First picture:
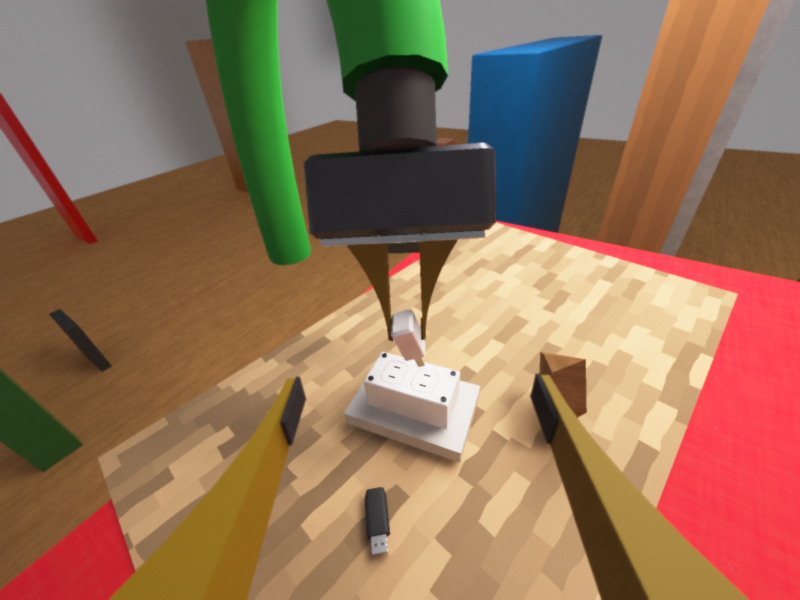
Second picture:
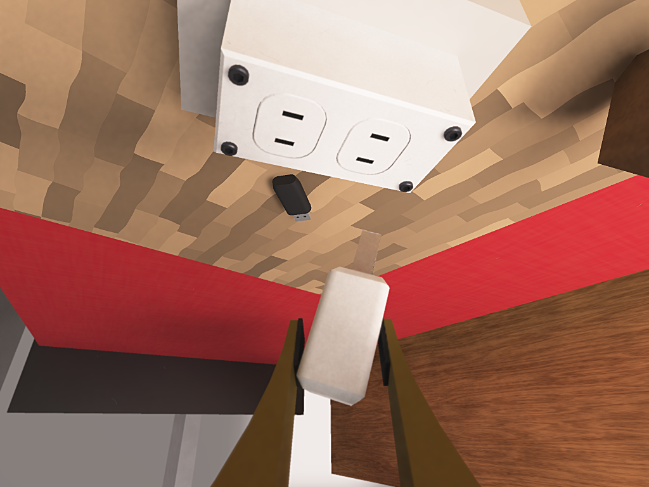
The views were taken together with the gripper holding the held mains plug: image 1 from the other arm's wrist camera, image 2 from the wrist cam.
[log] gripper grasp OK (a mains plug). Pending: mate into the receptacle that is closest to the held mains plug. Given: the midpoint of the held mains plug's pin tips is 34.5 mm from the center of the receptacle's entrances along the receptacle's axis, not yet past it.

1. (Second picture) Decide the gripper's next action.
Tilt the mains plug's back end 17° to the right, pivoting on its tip. Twist it 21° clockwise, as seen from its back end. Move the mains plug 3 mm to the right and 6 mm toward the viewer. Then slide it straight in.
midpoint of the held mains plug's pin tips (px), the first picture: (421,360)
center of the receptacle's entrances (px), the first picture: (424,380)
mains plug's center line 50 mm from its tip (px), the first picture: (401,321)
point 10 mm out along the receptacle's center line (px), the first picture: (424,373)
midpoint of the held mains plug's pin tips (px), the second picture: (370,241)
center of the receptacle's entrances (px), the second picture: (372,149)
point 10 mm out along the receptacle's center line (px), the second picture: (374,171)
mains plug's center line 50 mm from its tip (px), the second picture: (329,395)
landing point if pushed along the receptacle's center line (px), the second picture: (364,162)
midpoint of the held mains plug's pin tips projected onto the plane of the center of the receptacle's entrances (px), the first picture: (422,386)
